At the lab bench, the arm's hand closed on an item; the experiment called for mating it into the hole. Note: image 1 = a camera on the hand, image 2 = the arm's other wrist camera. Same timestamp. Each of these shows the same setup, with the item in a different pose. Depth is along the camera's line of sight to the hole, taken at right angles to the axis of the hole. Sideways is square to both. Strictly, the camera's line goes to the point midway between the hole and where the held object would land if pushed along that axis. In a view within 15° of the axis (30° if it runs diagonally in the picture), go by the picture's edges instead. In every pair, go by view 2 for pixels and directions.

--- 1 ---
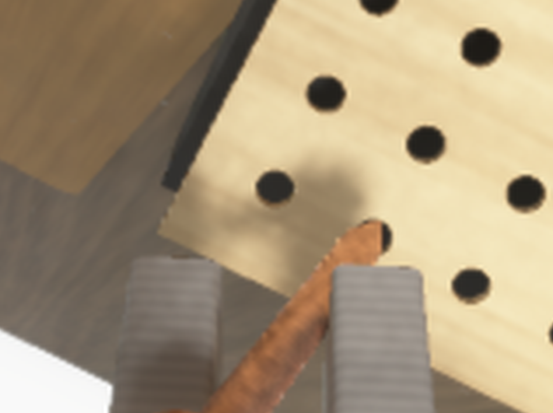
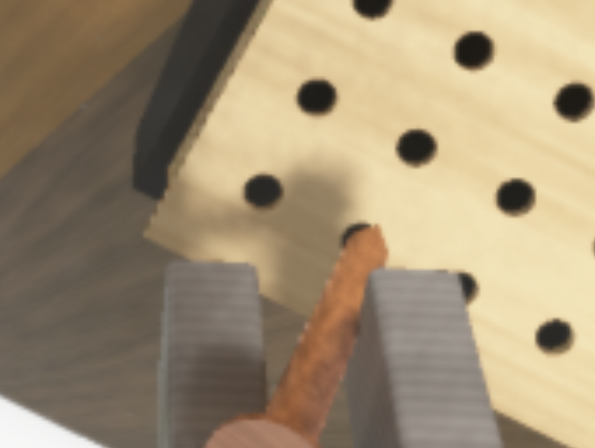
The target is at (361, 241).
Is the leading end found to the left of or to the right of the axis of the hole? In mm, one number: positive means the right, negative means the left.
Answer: 2.7

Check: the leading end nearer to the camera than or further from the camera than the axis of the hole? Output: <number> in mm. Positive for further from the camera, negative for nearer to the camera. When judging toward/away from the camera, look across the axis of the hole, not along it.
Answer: -6.0

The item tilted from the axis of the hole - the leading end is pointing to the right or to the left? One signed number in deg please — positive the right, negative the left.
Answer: 17.4

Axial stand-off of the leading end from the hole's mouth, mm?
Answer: 10.4 mm

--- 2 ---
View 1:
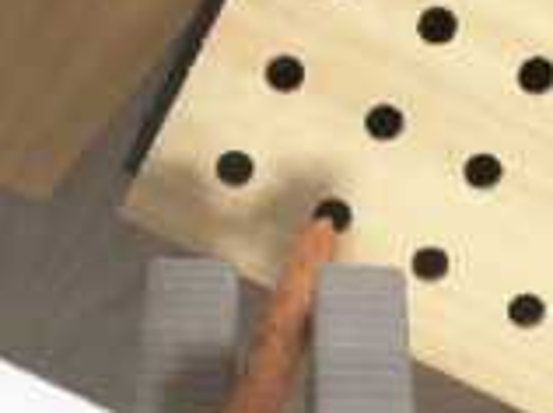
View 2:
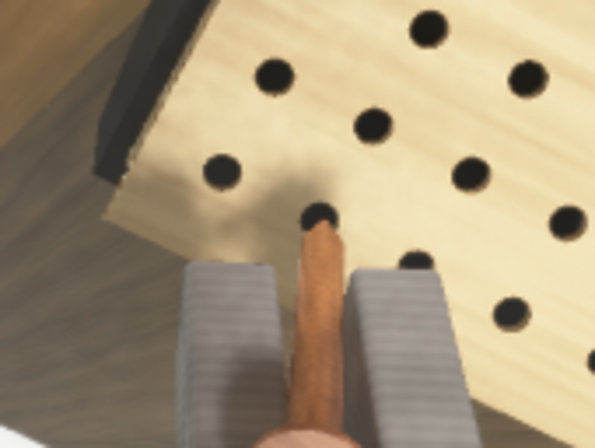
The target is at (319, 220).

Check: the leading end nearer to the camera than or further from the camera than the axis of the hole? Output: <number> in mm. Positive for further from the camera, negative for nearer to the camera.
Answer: -4.2

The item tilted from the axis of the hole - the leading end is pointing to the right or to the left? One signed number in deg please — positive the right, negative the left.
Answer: 9.5

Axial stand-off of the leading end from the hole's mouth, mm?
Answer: 10.6 mm

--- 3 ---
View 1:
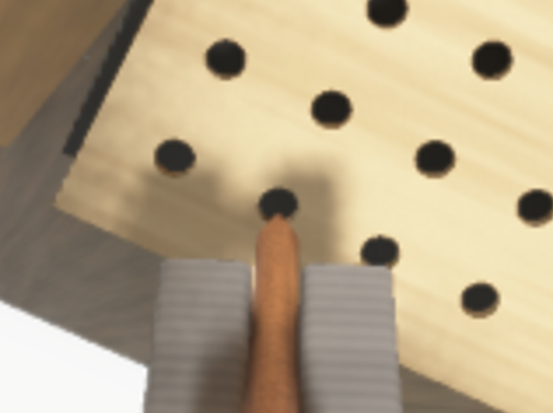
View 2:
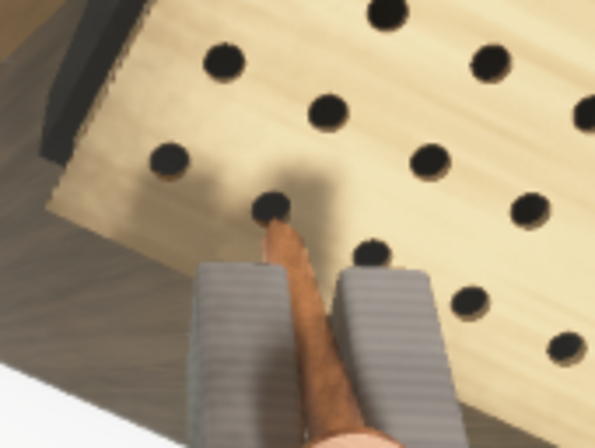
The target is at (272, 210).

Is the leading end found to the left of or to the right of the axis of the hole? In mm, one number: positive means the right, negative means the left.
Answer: 0.0

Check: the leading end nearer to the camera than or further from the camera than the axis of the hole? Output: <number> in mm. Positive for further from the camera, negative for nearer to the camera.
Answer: 0.0

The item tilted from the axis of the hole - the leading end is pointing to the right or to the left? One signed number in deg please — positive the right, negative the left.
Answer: 0.0

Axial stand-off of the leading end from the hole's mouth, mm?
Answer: 3.1 mm

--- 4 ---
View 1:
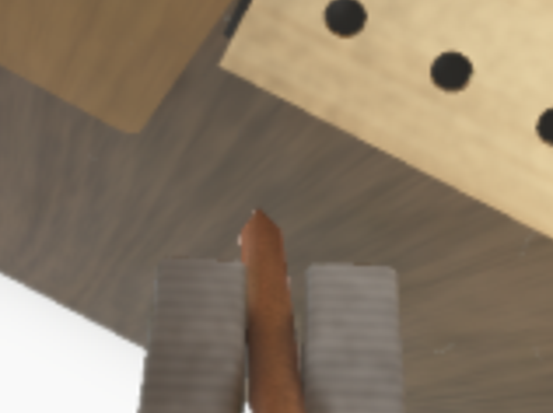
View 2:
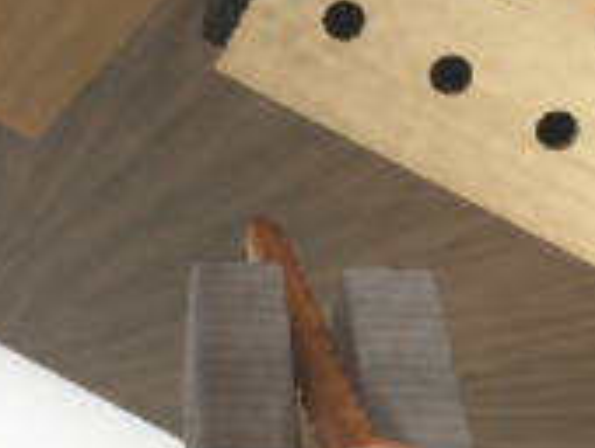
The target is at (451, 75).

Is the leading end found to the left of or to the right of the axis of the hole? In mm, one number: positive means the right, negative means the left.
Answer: -29.5

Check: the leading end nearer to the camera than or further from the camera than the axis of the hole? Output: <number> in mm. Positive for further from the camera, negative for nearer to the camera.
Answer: 10.2

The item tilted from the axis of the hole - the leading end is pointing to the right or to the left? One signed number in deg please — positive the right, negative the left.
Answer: -7.4

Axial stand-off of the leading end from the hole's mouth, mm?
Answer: 3.5 mm
